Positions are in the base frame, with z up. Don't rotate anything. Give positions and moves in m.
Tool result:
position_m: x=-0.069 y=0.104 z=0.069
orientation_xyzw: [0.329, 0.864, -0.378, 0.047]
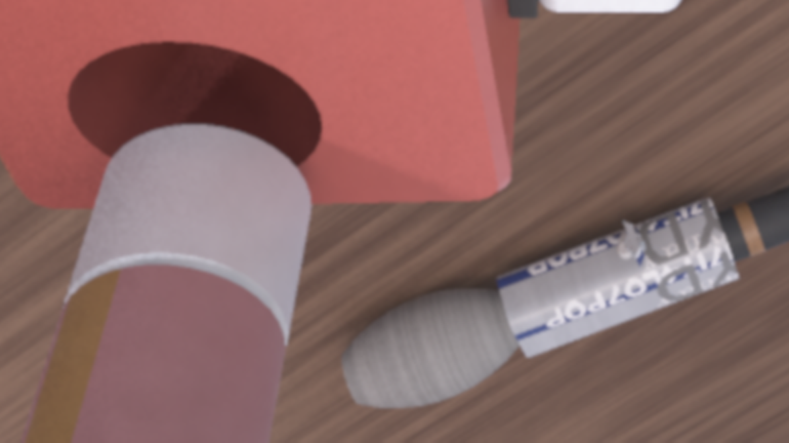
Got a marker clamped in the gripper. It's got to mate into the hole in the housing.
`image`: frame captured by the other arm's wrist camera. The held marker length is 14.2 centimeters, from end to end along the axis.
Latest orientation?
[0.329, 0.864, -0.378, 0.047]
